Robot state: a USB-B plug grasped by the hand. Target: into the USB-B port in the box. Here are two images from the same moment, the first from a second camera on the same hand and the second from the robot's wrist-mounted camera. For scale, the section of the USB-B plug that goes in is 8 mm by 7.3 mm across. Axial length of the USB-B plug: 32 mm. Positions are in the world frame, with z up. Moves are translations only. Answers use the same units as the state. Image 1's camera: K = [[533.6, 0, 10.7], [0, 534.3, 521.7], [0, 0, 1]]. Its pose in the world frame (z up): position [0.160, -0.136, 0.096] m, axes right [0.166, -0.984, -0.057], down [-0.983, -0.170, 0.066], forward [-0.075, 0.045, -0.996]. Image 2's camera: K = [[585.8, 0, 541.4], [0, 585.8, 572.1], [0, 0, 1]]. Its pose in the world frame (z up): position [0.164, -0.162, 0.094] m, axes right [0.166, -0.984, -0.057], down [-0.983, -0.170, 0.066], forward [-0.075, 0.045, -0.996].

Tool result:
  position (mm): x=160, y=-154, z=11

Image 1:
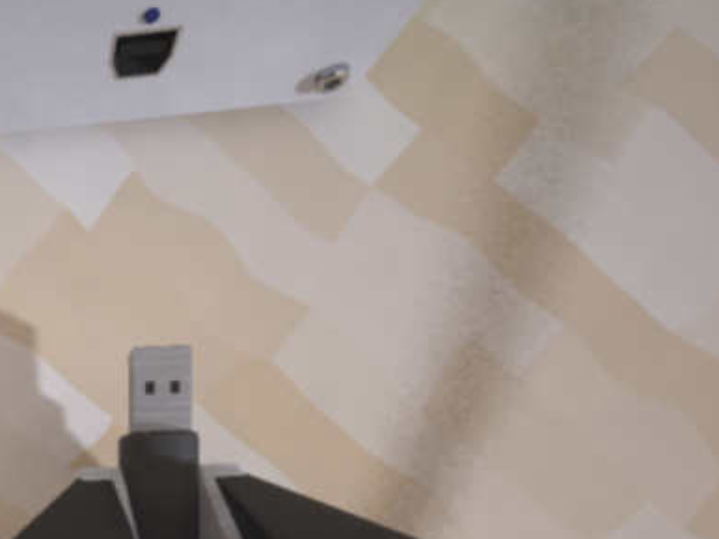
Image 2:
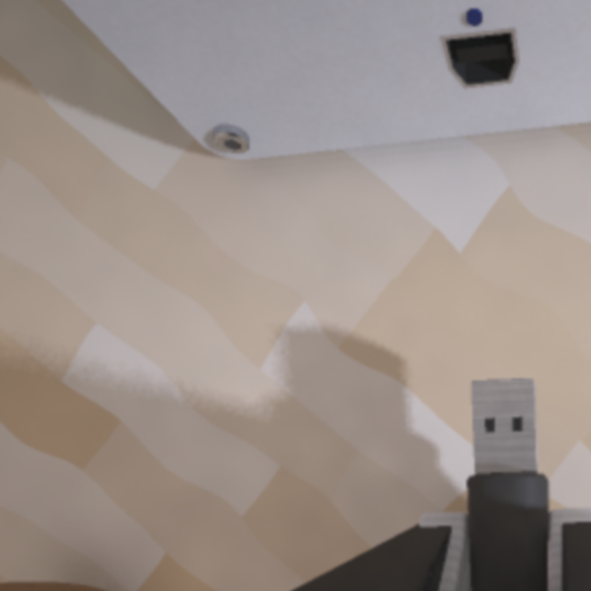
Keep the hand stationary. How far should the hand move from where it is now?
x=0, y=0, z=0
